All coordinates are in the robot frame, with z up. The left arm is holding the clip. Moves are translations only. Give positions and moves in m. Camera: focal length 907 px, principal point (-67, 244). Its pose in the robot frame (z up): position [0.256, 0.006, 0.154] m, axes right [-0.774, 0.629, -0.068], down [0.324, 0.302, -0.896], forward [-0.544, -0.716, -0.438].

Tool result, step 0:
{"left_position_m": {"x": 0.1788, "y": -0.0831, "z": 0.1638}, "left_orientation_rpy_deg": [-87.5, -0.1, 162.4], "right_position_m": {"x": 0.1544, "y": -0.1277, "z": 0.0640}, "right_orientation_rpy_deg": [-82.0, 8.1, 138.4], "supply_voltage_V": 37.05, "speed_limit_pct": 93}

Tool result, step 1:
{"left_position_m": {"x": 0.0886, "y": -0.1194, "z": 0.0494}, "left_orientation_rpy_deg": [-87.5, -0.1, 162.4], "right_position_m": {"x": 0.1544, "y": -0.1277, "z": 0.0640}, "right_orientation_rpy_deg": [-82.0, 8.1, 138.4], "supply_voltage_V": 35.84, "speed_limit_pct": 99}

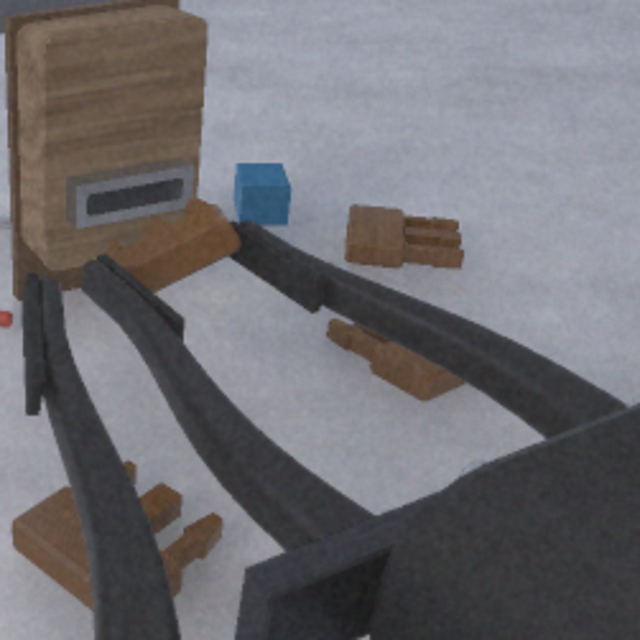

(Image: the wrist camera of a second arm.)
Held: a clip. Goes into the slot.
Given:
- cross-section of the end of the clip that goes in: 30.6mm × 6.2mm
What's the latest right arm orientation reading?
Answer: [-82.0, 8.1, 138.4]

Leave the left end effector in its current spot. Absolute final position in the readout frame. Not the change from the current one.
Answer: {"x": 0.0886, "y": -0.1194, "z": 0.0494}

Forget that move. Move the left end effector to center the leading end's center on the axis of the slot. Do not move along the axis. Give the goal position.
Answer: {"x": 0.0839, "y": -0.1174, "z": 0.0499}
